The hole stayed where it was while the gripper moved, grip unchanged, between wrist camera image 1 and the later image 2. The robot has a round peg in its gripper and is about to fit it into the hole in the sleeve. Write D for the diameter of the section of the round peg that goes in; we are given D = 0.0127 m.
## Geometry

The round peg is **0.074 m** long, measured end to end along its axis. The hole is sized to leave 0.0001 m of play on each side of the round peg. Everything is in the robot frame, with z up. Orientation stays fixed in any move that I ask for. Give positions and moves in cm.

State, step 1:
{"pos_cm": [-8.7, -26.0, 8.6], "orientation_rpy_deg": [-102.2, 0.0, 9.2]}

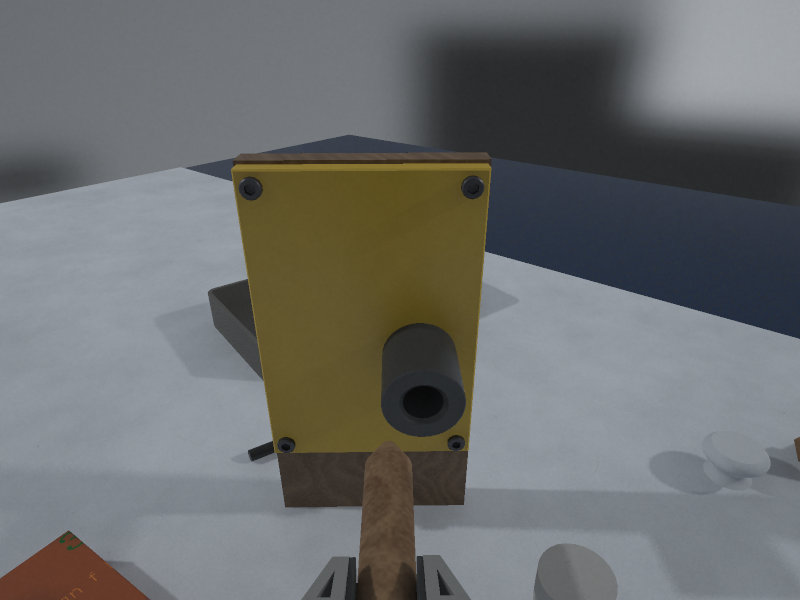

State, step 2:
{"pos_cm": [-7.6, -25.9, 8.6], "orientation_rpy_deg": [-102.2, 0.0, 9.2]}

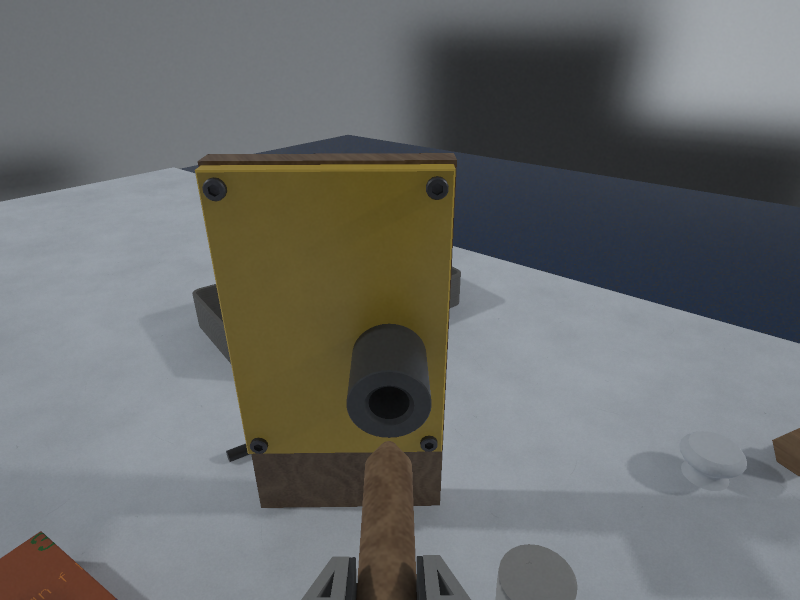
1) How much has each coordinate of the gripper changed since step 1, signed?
[1.1, 0.1, 0.0]
